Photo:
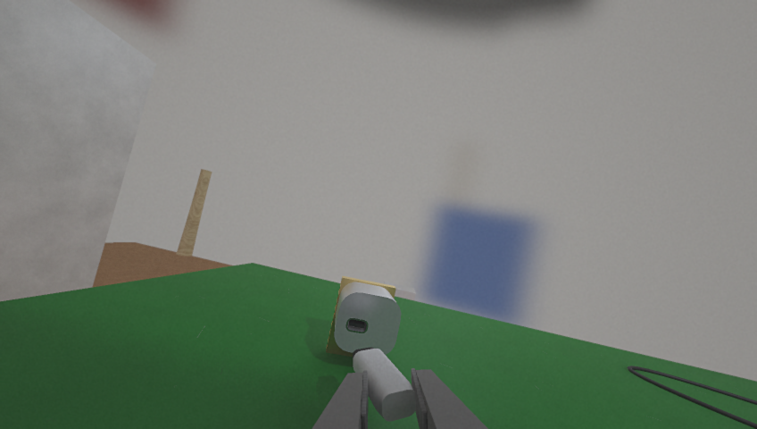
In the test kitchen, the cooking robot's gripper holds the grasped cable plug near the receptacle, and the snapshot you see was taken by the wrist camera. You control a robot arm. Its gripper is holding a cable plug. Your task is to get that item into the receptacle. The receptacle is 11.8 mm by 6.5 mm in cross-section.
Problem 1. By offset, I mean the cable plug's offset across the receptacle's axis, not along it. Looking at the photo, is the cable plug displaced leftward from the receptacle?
No
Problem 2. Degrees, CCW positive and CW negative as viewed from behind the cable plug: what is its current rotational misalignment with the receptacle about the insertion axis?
14.4°
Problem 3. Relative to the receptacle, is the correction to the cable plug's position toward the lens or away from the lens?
Toward the lens
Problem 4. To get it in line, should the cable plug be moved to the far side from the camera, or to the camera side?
To the camera side, 3 mm.
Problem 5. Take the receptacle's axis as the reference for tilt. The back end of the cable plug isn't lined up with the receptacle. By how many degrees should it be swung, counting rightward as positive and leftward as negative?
-11.5°
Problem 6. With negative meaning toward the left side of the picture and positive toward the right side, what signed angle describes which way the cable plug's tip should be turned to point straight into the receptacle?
+11.5°
